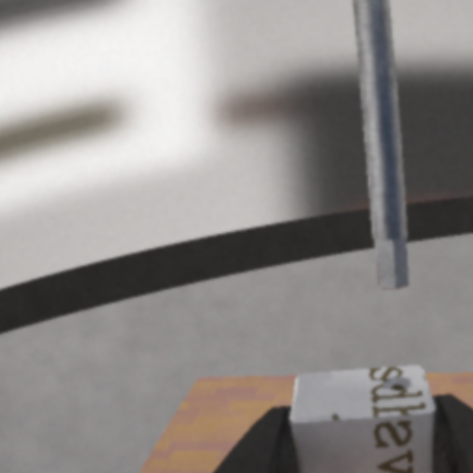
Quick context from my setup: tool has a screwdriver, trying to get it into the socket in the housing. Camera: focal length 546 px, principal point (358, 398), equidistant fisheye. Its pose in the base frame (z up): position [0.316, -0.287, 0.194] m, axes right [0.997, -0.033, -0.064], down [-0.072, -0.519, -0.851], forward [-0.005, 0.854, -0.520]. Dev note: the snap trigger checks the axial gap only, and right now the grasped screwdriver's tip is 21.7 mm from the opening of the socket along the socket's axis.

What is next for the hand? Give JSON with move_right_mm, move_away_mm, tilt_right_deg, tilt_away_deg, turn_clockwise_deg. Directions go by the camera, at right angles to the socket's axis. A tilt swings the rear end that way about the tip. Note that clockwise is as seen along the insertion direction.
{"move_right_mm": 0.0, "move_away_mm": 0.0, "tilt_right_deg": 1, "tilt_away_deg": 0, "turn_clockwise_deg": 4}
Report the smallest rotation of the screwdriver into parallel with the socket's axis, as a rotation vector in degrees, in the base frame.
[0, 1, 0]
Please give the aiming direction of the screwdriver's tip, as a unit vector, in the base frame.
[0.02, -0.04, -1.00]
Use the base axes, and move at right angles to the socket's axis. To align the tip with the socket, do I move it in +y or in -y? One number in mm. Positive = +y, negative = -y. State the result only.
0.0
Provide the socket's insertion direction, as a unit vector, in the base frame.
[0.00, -0.04, -1.00]
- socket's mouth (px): (397, 383)
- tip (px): (393, 286)
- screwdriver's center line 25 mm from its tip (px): (384, 158)
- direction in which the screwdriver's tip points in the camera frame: [0.08, 0.87, 0.48]
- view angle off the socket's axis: 62°
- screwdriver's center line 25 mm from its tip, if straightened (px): (386, 158)
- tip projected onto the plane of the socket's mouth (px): (397, 383)
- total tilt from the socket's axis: 1°
